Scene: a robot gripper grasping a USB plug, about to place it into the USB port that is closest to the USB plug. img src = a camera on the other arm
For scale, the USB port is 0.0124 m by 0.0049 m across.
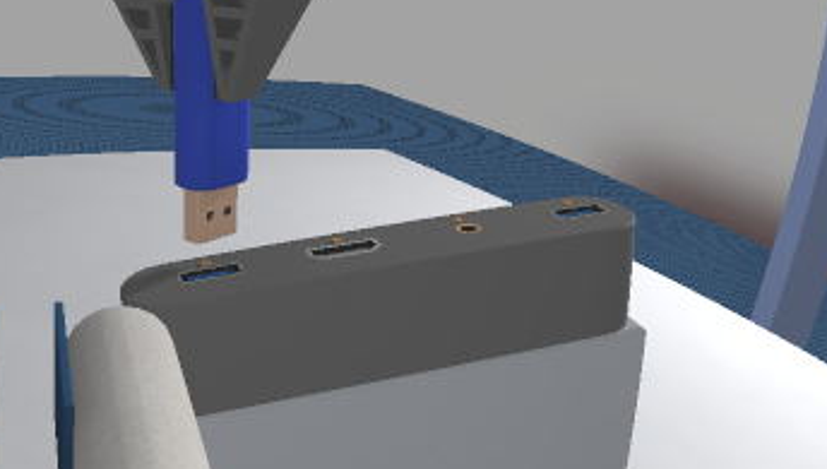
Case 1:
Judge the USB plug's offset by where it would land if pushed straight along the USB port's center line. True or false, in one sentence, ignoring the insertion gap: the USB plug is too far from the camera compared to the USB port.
True, it is too far from the camera.
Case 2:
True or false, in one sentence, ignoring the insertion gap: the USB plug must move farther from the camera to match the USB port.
False, it must not move farther from the camera.
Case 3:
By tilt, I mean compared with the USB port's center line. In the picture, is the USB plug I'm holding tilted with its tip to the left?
Yes
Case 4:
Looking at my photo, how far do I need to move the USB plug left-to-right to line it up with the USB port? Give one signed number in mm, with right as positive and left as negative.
-0.8 mm
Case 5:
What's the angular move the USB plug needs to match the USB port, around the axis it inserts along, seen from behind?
34.3 degrees clockwise
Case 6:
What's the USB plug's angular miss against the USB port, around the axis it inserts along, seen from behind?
34.3 degrees counterclockwise
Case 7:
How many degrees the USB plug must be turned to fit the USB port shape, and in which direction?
34.3° clockwise
